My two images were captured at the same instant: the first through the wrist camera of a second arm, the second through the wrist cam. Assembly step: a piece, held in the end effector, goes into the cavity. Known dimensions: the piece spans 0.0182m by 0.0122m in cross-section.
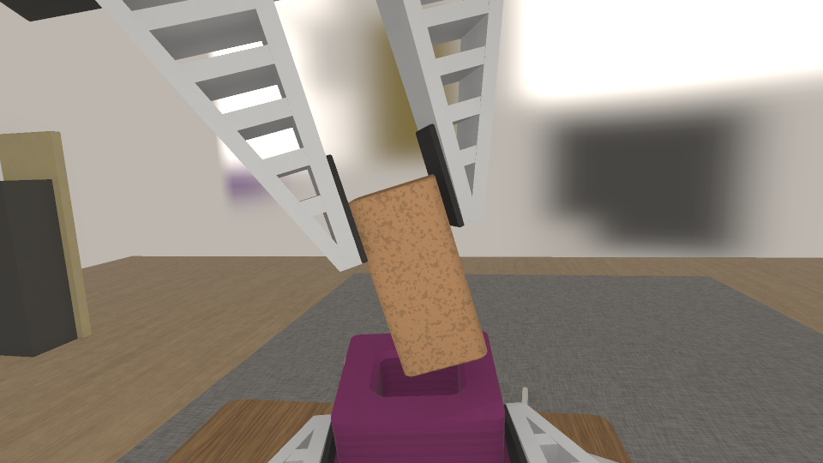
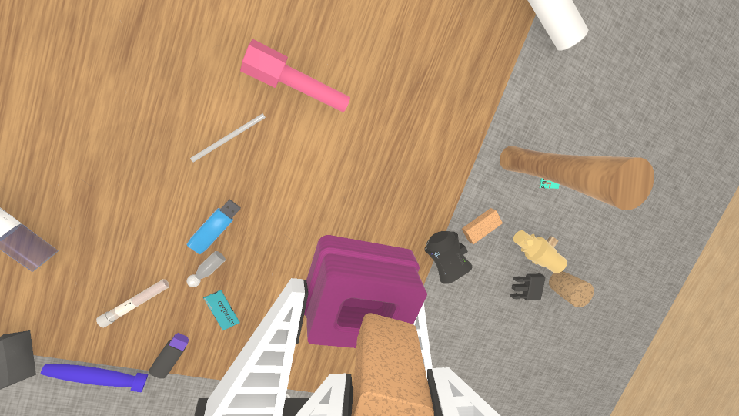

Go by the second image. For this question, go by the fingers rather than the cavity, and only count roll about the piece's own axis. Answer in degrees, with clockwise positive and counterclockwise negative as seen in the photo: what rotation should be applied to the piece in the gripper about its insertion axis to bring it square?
-20°

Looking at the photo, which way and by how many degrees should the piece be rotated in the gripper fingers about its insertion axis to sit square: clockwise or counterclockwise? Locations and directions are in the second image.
counterclockwise, 20°

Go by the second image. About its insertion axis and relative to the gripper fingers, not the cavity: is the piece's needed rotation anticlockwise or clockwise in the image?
anticlockwise

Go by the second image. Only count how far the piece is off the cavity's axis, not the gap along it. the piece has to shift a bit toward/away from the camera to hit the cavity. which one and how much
toward, 4.2 mm

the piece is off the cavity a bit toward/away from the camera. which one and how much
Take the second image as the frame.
away, 4.2 mm

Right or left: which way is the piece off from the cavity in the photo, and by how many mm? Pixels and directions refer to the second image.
Right, 4.9 mm

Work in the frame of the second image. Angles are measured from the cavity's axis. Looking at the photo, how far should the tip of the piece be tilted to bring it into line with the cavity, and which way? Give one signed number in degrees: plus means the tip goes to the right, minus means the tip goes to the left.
-7°

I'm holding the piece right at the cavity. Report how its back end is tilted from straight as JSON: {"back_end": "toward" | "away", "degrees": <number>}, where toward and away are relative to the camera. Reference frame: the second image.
{"back_end": "toward", "degrees": 18}

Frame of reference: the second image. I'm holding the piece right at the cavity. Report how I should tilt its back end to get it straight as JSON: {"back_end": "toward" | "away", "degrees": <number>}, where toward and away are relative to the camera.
{"back_end": "away", "degrees": 18}
